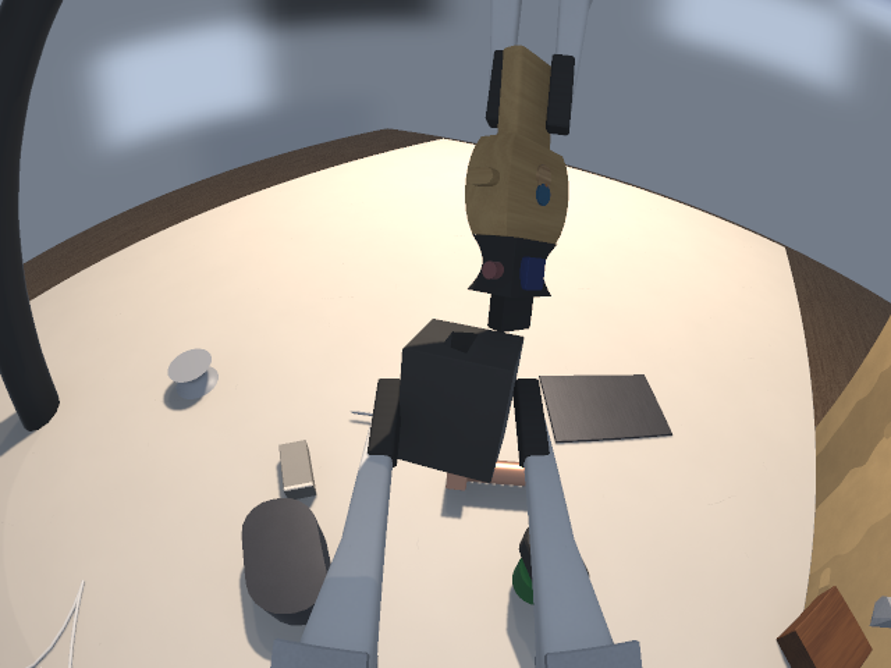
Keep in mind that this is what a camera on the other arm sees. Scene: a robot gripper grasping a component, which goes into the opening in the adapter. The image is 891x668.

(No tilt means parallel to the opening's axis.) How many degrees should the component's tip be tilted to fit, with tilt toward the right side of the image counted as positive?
-2°
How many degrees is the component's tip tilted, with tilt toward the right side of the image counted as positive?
2°
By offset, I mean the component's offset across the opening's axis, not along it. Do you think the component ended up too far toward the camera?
No
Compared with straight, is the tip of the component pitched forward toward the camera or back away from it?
The tip is pitched forward toward the camera.
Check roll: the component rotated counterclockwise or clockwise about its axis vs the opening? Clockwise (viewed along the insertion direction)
Clockwise
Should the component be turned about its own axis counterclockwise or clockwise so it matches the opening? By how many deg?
Counterclockwise, 29 degrees
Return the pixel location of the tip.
[506, 328]
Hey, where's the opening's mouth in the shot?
[460, 340]
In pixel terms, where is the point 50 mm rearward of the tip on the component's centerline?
[525, 135]
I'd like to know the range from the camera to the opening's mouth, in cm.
9.9 cm
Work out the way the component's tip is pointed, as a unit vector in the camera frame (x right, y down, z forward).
[-0.09, 0.97, 0.21]
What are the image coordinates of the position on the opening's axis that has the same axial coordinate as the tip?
[461, 334]
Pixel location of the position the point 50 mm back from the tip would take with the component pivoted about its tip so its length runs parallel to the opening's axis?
[534, 129]
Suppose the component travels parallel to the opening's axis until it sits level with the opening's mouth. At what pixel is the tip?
[505, 334]
